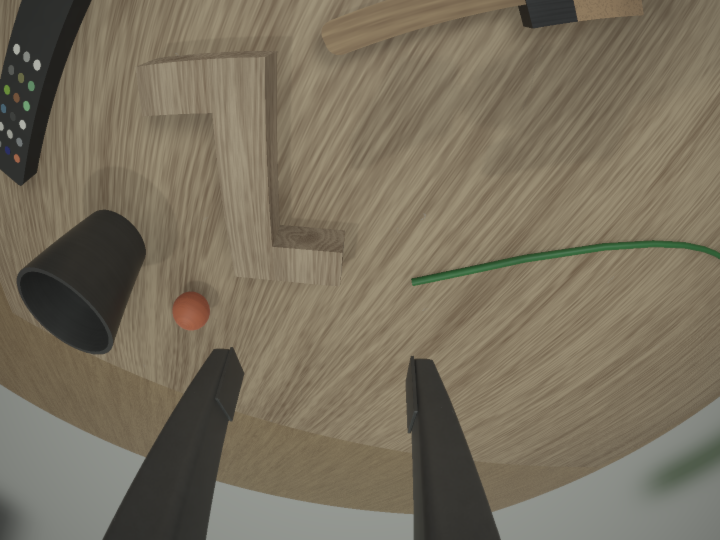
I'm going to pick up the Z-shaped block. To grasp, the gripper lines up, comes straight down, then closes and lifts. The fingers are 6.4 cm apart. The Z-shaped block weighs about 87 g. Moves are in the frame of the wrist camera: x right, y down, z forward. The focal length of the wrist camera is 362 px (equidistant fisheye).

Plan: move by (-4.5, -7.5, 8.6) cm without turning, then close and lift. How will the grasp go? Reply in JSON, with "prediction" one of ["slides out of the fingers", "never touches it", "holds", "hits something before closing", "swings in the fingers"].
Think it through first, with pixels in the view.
Open fingertips: (217, 207) and (315, 207)
Their height above the table: 0.4 cm
Way in: clear.
The fingers overlap it by 1.9 cm from their tips.
Width at the pads: 2.7 cm
Once gripped, the pads press on it head-on.
Weight: about 87 g
Center of mass: (249, 175), 2.6 cm horizontally from the middle of where it's gripped
The pads can hold that.
Answer: {"prediction": "holds"}
